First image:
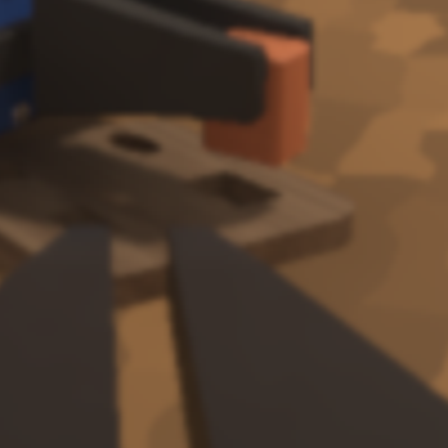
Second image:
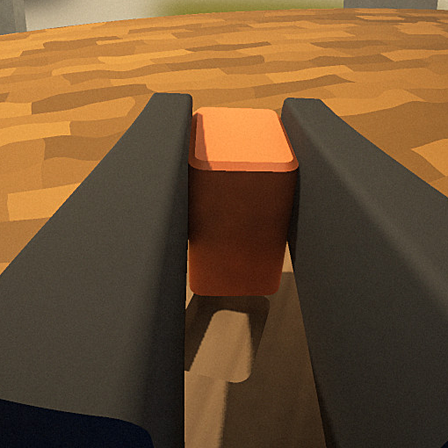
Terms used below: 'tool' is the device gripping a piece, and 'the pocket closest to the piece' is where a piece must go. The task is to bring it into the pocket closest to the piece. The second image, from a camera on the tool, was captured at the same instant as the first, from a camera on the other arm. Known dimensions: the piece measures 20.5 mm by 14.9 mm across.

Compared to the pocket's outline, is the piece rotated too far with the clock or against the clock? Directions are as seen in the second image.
against
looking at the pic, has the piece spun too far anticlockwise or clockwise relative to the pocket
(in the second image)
anticlockwise
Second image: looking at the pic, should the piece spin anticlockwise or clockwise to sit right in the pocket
clockwise
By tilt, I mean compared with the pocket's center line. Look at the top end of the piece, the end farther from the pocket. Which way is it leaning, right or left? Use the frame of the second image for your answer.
Right
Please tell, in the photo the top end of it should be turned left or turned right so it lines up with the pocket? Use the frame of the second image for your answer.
left
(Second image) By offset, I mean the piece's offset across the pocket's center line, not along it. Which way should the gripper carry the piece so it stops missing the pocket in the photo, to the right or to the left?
It should carry it to the left.
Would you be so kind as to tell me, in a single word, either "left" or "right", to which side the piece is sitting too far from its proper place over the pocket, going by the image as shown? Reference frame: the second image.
right
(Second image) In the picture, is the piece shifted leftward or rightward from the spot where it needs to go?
It's shifted rightward.
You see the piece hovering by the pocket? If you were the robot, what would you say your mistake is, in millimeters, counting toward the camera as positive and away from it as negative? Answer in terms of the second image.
-7.6 mm
